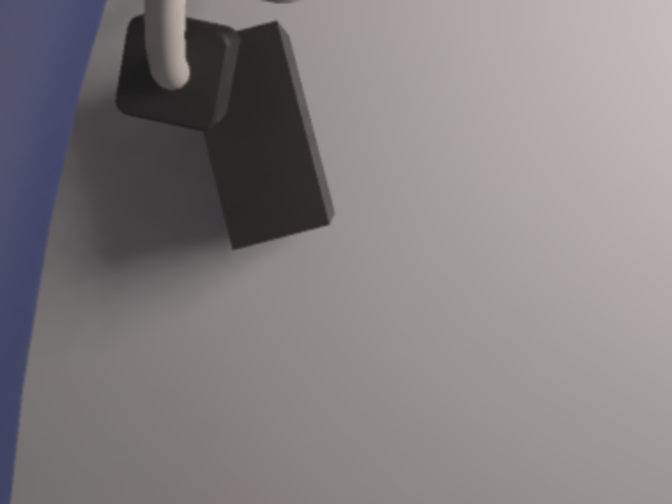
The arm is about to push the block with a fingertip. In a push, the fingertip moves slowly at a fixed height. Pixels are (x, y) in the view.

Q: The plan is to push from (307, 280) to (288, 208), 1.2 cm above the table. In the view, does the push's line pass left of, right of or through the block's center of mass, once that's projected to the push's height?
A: Through it

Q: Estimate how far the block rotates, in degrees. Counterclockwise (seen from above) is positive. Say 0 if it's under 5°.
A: 0
